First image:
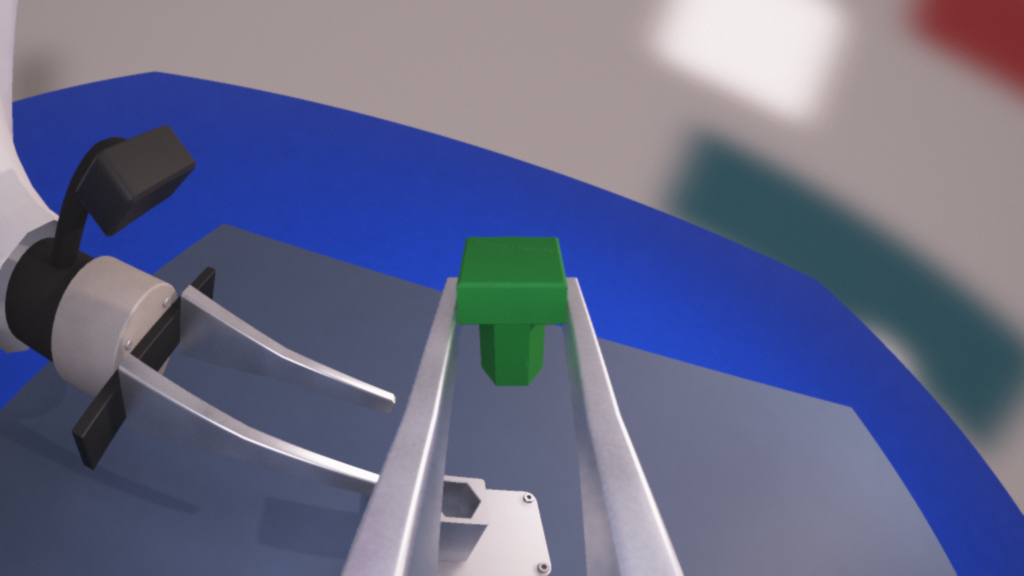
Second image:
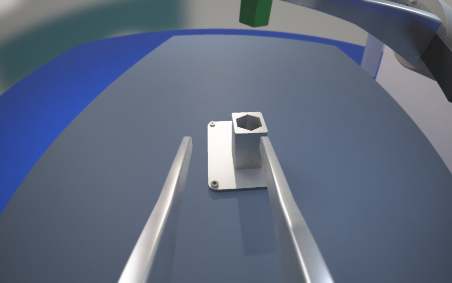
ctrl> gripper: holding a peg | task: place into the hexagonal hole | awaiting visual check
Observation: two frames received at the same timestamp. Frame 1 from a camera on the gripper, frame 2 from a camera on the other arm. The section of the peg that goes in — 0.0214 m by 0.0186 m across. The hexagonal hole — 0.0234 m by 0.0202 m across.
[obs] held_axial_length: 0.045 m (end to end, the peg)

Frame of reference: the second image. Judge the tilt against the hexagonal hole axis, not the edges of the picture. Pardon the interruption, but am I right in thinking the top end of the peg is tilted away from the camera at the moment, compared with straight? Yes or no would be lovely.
No

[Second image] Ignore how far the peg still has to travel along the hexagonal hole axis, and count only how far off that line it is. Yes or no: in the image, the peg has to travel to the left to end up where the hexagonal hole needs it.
No

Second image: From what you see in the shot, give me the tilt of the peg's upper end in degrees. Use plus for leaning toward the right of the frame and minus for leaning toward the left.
5°

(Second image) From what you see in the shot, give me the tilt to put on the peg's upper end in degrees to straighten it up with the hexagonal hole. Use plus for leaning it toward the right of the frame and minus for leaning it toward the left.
-5°

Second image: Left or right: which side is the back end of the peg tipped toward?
Right

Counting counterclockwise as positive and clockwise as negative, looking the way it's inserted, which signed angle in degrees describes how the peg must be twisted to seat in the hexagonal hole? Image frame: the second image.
8°

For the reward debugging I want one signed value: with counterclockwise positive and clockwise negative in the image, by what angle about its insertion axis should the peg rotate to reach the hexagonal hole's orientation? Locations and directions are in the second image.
8°

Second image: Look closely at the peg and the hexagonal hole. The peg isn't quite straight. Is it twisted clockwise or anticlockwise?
clockwise
